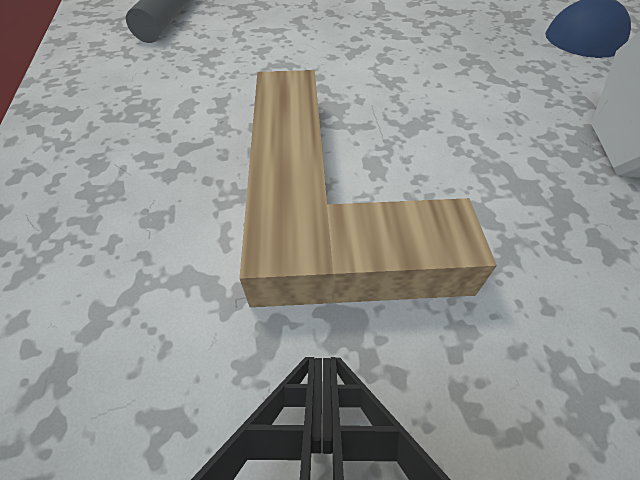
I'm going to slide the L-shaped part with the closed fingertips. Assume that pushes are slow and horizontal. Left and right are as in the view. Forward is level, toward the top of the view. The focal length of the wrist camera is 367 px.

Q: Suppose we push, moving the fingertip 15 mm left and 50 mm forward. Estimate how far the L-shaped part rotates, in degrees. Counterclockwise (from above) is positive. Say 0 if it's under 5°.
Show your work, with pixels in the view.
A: The push goes from (322, 363) to (280, 227).
In the view, it goes mostly up.
The center of mass is at (317, 189). Projected to the push's height, it's at (317, 183).
The push's line passes left of the center of mass.
Pushing up, left of the center of mass, turns it clockwise.
Answer: -10

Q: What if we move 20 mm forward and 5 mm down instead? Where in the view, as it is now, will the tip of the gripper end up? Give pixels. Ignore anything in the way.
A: (322, 305)

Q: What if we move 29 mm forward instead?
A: (322, 275)

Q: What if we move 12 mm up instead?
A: (322, 348)
